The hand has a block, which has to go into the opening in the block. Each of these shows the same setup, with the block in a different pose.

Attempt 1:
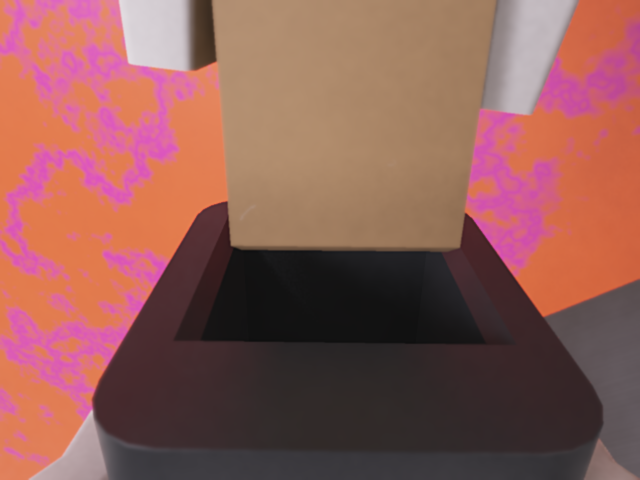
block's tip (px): (340, 210)
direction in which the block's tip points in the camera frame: [-0.01, 0.91, 0.42]

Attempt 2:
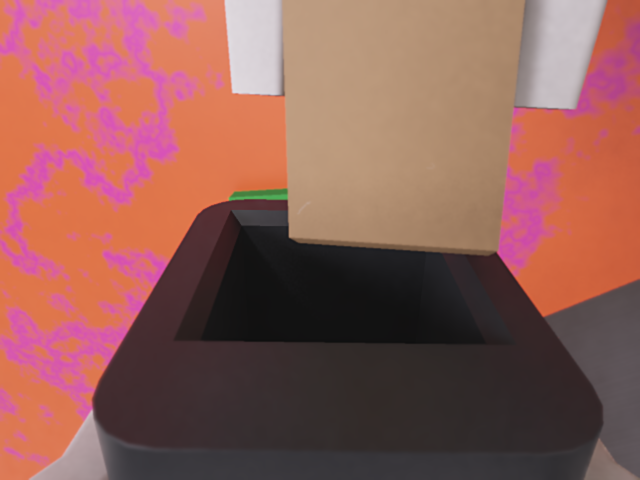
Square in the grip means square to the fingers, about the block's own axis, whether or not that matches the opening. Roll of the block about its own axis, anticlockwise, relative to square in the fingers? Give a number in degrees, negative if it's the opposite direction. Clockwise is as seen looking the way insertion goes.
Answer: 2
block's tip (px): (397, 223)
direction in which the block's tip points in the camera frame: [0.01, 0.95, 0.30]
